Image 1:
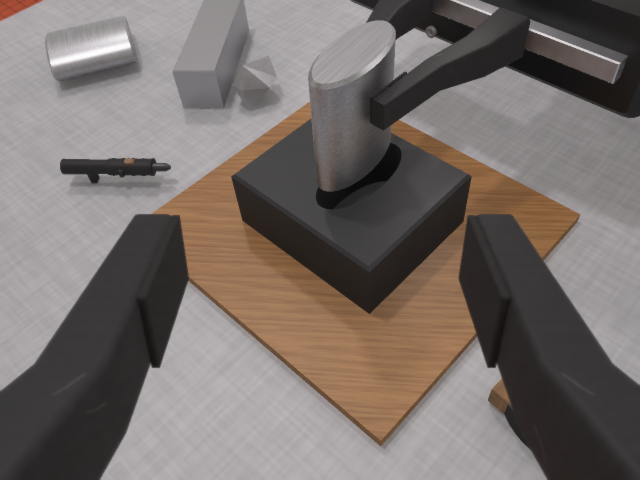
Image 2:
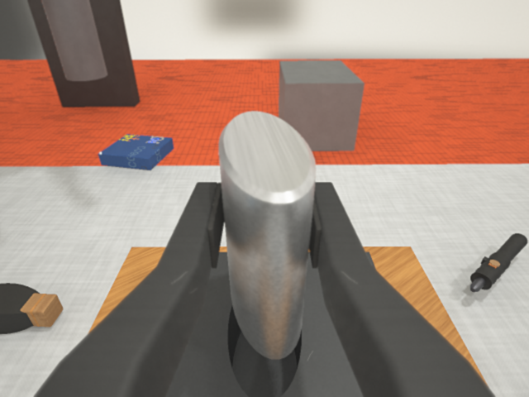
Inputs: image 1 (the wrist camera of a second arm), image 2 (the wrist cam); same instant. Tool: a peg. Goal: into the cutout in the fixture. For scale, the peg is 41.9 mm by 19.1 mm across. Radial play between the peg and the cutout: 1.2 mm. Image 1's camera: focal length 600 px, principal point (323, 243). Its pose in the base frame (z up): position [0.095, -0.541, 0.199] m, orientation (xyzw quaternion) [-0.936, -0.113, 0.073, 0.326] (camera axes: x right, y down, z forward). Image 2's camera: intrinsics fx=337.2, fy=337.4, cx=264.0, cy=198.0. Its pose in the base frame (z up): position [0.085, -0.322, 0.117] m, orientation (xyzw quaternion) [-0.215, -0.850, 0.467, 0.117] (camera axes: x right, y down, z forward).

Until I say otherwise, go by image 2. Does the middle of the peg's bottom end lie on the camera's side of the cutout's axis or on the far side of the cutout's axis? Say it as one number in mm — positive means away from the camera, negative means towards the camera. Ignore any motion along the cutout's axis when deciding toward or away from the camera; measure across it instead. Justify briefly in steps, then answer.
Image 2: lower end at (264, 292), cutout at (264, 323)
Image 1: lower end at (354, 158), cutout at (359, 174)
Let g be the gap along the axis, d the offset away from image 2's camera, and s the offset to the right in image 2
s ≈ 0.0 mm
In image 2 it looks 8.3 mm out along the axis: 0.6 g + 0.8 d = 8.3
In image 1 it looks 6.1 mm out along the axis: 0.71 g - 0.52 d + 0.47 s = 6.1
Solving: g = 10.4 mm, d = 2.5 mm
Final answer: 2.5

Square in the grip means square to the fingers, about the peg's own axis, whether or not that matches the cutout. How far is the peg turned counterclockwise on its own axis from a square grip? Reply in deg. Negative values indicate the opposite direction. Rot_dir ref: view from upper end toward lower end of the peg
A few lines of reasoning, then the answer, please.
Across its lower end, its midline runs from (235, 296) to (293, 288)
Square in the fingers, that would run from (235, 292) to (293, 292)
So it's rolled about 9° counterclockwise
Final answer: 9

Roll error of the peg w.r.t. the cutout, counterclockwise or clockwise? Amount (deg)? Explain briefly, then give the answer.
Across its lower end, its midline runs from (235, 296) to (293, 288)
Matched to the cutout, that would run from (235, 292) to (293, 292)
So it's rolled about 9° counterclockwise
Final answer: Counterclockwise, 9 degrees

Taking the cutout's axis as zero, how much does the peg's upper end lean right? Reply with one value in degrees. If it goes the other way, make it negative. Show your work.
Lower end at (264, 292)
30 mm back along its center line: (264, 205)
If it were straight, that would be at (264, 203)
The difference has a component of 0.3 px left
At about 4.26 px/mm, that's 0.3 / 4.26 = 0.1 mm
Its upper end leans asin(0.1 / 30) = 0° that way
Final answer: 0

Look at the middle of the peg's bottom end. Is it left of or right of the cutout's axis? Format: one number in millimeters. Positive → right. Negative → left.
0.0
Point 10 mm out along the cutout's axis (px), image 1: (359, 155)
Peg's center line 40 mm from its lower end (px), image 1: (353, 66)
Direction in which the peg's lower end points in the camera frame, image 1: [0.05, 0.64, 0.77]
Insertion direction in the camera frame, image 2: [0.00, 0.84, 0.54]
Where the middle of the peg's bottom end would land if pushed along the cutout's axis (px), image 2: (264, 316)
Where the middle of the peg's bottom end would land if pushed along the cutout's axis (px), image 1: (355, 178)

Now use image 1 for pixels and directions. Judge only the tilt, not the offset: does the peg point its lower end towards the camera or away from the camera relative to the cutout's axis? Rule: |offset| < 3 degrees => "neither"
neither

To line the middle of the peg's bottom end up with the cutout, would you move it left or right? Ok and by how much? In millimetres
Right, 1.7 mm

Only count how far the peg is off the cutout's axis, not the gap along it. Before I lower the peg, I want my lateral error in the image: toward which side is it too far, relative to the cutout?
The left.
